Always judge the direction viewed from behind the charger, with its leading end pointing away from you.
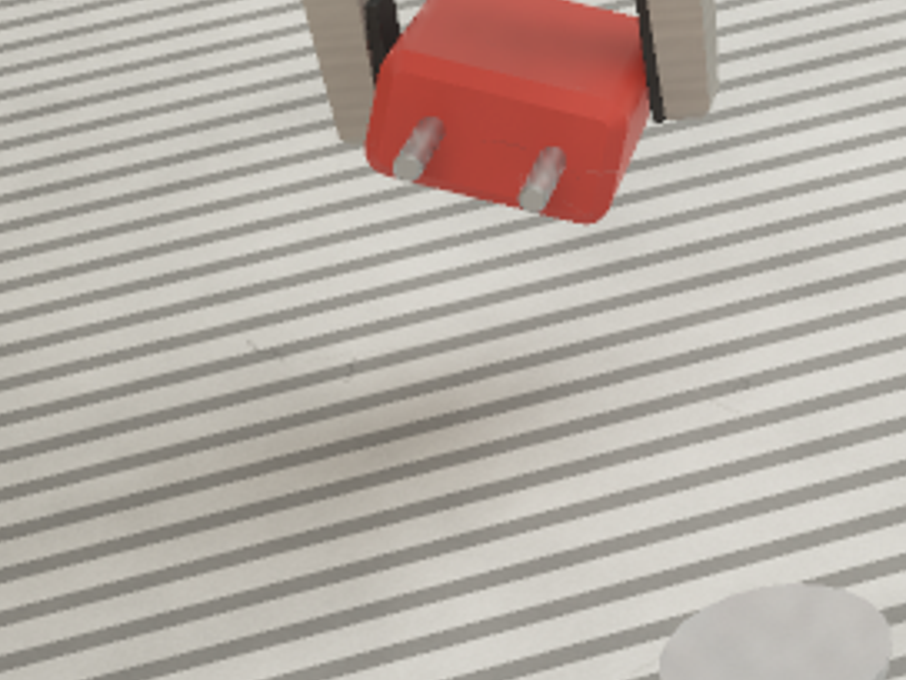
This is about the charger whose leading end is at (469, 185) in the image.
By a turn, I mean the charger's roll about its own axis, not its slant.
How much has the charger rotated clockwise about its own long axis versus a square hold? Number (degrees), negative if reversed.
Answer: -19.4
